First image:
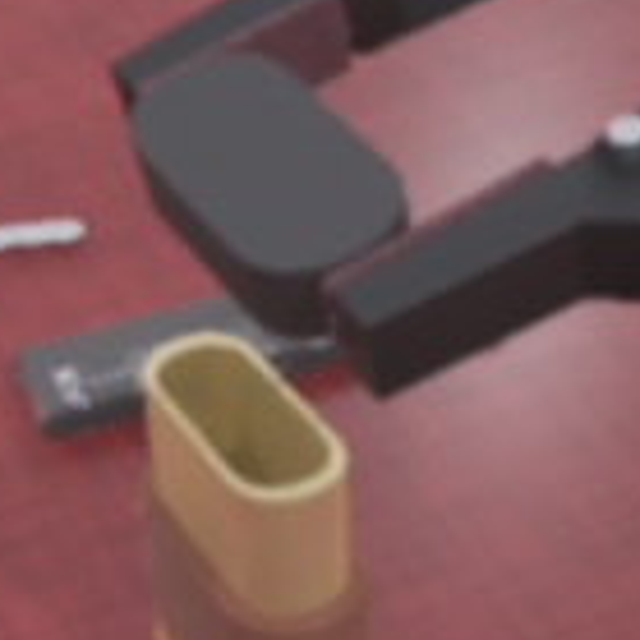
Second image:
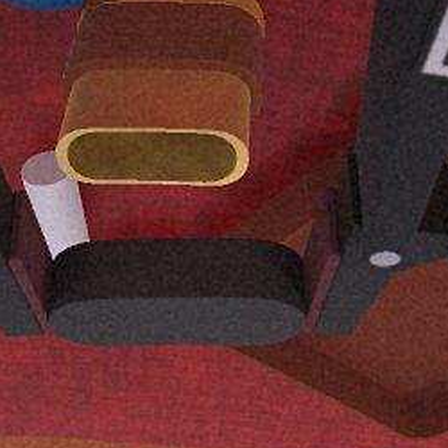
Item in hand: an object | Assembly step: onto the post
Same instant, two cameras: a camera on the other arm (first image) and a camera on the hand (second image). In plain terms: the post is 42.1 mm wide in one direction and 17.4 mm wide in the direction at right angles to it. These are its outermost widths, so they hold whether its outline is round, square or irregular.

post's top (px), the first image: (240, 412)
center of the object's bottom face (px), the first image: (278, 227)
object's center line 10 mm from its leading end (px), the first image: (263, 168)
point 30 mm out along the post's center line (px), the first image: (228, 238)
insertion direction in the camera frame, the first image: [0.09, 0.73, 0.67]
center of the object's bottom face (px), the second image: (177, 266)
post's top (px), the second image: (151, 157)
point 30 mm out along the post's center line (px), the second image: (137, 256)
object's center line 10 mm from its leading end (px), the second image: (177, 312)
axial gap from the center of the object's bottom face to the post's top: 35.0 mm
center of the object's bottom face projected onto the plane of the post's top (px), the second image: (189, 146)
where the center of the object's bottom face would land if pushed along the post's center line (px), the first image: (288, 434)

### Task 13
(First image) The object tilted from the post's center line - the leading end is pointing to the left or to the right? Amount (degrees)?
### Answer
9° right

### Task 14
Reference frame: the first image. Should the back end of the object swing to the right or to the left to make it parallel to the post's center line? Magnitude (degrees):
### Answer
9° right

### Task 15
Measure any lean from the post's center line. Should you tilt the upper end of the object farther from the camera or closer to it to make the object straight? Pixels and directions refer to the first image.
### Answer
farther

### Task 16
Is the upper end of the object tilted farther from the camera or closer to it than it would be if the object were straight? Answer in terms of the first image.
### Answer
closer

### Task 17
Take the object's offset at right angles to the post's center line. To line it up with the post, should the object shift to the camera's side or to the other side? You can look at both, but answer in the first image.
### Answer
the other side

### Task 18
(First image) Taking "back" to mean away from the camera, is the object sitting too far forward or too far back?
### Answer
too far forward

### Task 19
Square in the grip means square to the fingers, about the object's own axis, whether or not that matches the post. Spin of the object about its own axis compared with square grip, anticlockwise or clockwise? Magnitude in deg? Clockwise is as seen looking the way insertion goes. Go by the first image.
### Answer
0°

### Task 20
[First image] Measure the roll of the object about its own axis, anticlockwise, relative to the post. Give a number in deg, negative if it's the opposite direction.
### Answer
0

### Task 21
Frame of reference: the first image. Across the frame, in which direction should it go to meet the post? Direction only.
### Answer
left
